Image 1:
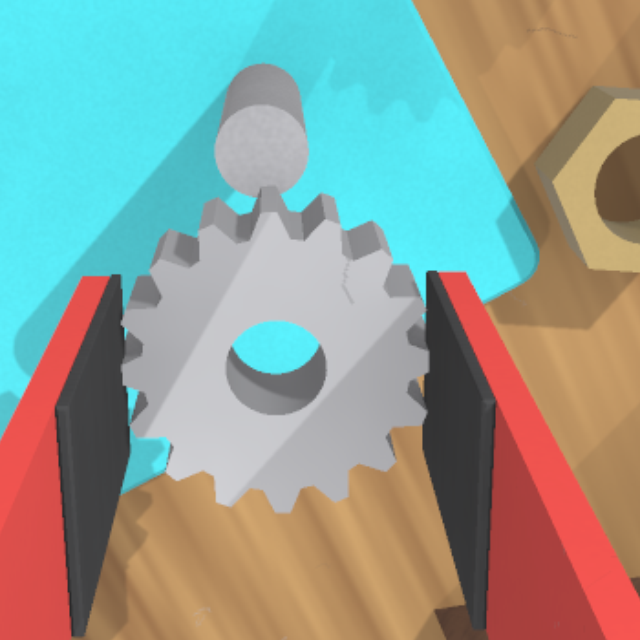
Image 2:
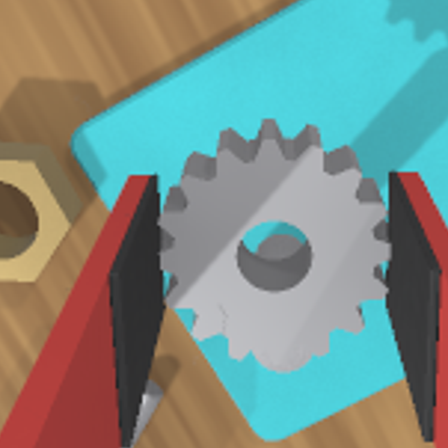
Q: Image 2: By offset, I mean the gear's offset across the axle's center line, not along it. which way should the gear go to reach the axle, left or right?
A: right

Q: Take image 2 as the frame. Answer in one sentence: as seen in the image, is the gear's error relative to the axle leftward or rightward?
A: Its error is leftward.

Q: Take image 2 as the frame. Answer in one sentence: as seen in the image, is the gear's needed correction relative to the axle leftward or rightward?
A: Its needed correction is rightward.

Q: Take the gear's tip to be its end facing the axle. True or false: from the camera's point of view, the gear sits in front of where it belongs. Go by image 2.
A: True

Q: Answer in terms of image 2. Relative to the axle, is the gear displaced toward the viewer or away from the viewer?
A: Toward the viewer
